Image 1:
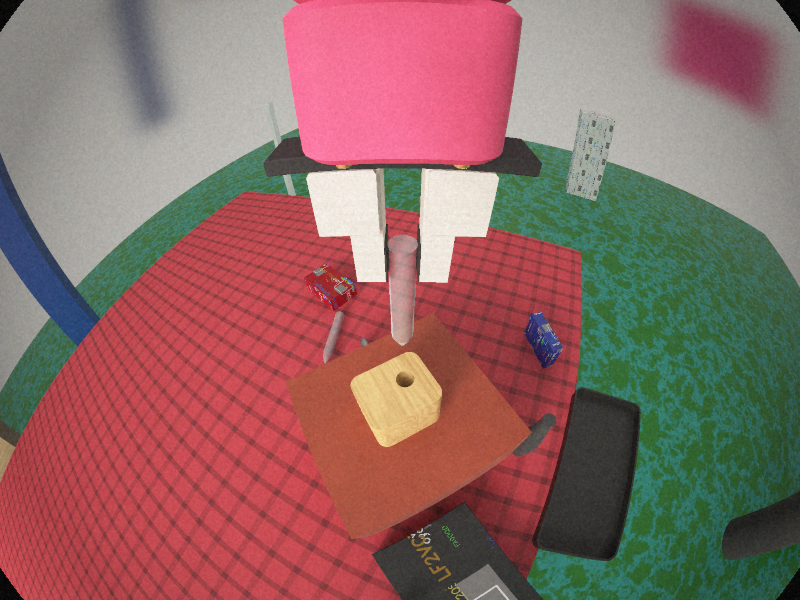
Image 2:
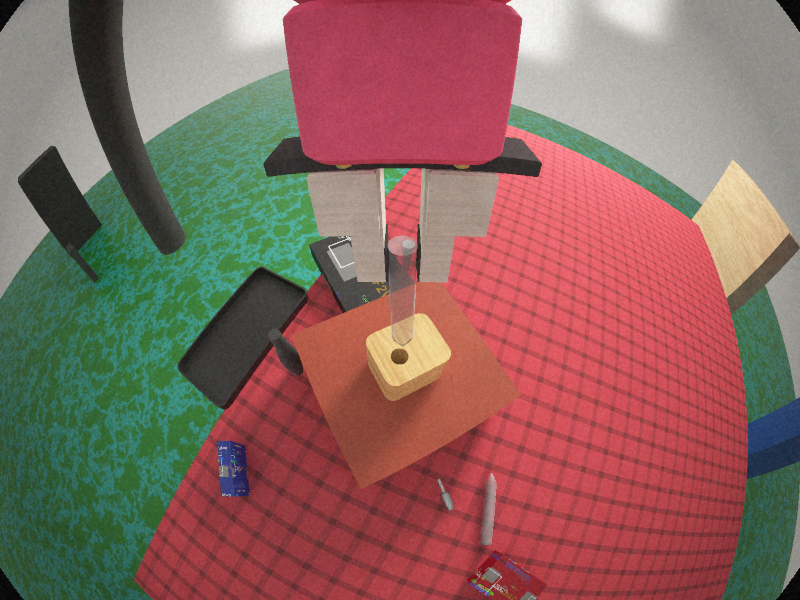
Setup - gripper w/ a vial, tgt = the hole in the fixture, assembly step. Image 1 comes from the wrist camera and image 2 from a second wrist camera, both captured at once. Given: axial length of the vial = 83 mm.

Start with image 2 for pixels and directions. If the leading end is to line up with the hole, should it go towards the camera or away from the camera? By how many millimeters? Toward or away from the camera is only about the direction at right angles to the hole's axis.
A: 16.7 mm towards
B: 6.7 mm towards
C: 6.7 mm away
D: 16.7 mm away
C

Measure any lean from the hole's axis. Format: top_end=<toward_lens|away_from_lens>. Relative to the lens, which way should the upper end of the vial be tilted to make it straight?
top_end=toward_lens

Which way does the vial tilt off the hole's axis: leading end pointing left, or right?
Right

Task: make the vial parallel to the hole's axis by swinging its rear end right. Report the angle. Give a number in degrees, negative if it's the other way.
+4
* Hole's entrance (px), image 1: [405, 379]
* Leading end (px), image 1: [402, 343]
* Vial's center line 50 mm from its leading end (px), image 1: [402, 293]
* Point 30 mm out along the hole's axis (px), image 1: [402, 357]
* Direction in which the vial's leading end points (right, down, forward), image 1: [0.01, 0.62, 0.78]
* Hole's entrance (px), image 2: [399, 356]
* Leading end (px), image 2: [402, 344]
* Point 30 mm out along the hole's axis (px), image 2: [402, 339]
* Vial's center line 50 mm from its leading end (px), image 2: [402, 294]
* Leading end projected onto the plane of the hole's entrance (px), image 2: [399, 364]
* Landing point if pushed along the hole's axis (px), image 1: [405, 371]
